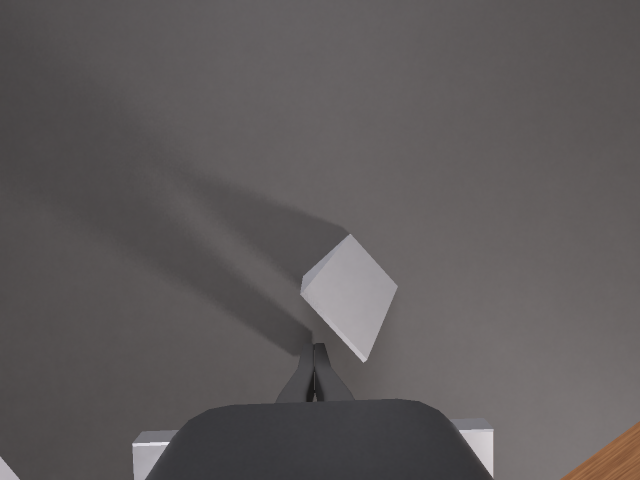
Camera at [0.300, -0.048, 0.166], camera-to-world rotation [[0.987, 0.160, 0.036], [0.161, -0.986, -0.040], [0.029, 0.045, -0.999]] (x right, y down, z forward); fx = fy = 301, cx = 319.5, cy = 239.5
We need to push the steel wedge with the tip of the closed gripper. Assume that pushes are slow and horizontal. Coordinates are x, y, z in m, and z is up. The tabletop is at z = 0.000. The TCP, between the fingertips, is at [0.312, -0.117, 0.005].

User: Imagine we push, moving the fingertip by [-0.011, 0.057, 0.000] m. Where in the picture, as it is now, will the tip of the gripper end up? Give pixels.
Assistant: [311, 250]

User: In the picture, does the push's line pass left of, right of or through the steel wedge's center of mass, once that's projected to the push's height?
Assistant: Left of it

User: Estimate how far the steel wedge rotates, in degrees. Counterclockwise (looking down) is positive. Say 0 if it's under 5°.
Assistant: -34
